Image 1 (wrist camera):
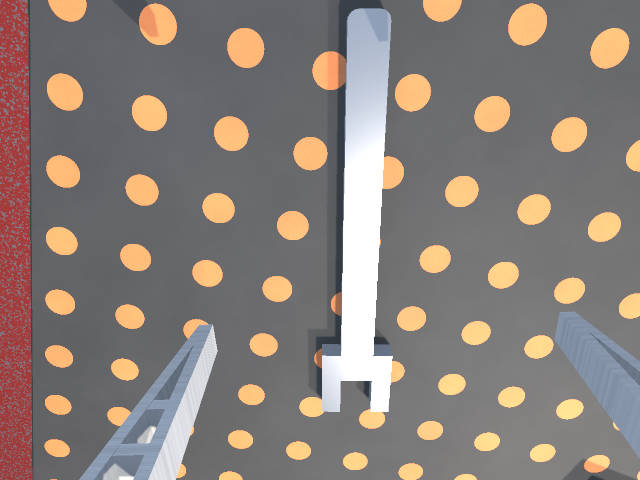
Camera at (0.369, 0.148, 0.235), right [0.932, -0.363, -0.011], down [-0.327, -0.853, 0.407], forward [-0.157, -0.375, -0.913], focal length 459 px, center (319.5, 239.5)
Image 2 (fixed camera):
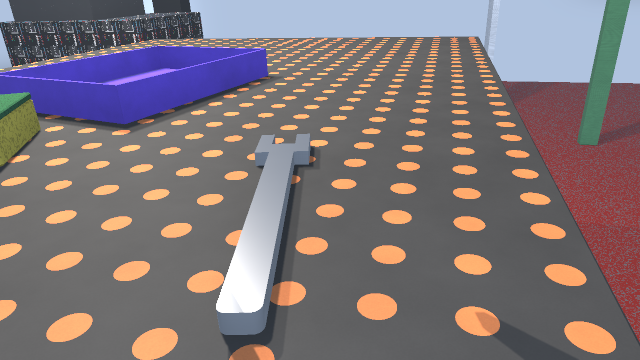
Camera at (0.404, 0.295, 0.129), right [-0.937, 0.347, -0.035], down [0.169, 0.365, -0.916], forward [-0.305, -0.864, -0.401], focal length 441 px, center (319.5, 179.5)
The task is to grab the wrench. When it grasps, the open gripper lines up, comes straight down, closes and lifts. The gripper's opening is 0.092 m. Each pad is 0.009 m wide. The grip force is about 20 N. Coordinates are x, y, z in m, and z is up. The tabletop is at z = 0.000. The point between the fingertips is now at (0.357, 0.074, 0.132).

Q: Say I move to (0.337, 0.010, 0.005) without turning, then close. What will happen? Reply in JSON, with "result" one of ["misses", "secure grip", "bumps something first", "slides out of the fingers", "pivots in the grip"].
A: {"result": "secure grip"}

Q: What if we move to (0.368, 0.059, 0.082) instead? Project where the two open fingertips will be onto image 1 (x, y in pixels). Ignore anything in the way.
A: (286, 280) and (531, 271)

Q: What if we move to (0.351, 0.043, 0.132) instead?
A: (241, 423) and (552, 414)

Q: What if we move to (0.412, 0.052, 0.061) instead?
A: (395, 236) and (621, 227)
